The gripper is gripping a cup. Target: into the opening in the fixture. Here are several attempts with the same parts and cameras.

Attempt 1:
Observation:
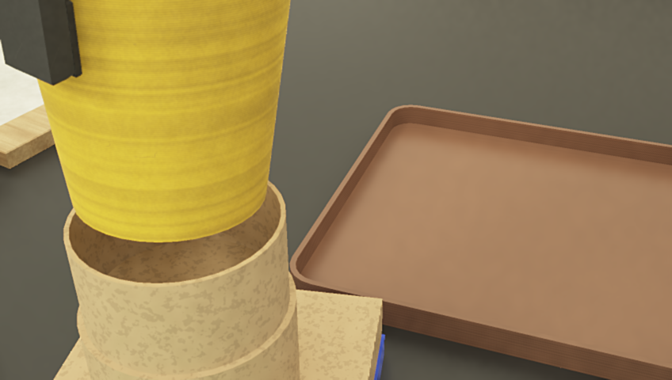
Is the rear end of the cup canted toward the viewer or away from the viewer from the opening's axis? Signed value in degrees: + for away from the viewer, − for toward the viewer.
3
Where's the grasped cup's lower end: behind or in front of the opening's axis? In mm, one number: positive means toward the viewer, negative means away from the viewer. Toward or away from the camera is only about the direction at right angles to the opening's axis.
-3.2
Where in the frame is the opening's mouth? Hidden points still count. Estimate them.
(176, 216)
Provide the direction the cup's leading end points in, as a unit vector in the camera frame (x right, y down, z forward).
[-0.04, 0.87, 0.49]

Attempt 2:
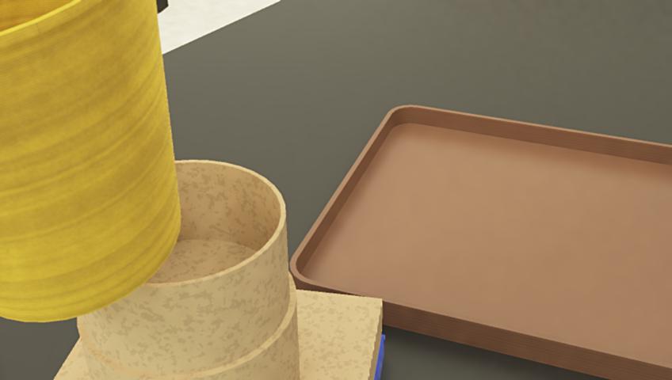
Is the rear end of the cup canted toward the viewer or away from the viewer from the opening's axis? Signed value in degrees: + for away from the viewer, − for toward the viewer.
-9
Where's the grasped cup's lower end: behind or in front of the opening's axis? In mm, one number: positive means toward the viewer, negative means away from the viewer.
19.8
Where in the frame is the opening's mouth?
(176, 216)
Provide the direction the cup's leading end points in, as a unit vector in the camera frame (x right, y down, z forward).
[0.06, 0.72, 0.69]

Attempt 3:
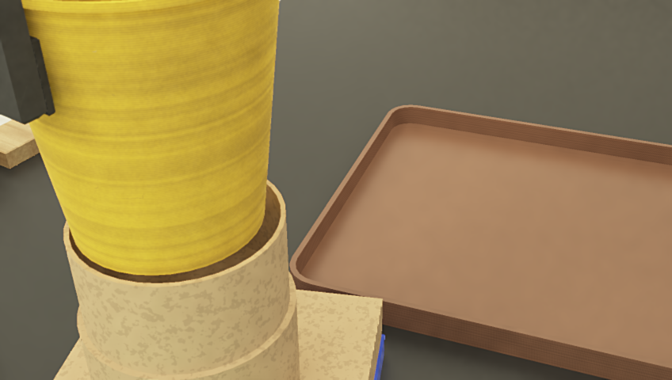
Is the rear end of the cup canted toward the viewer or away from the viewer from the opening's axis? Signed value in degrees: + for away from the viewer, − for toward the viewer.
0
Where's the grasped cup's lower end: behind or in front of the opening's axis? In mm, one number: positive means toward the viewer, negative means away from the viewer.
-0.7
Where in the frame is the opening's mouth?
(176, 216)
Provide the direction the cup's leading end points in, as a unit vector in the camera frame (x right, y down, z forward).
[0.01, 0.84, 0.55]

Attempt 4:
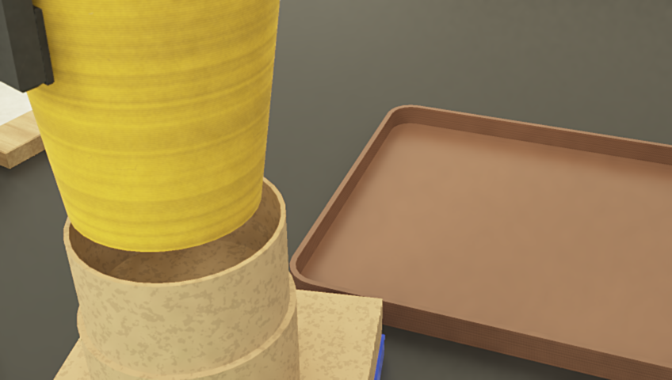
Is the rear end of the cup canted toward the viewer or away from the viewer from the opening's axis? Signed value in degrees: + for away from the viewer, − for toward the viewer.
1
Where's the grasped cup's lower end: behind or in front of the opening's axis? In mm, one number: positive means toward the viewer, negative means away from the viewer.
-2.1
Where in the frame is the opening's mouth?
(176, 216)
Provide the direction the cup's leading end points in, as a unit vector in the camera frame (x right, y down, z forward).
[-0.02, 0.85, 0.52]
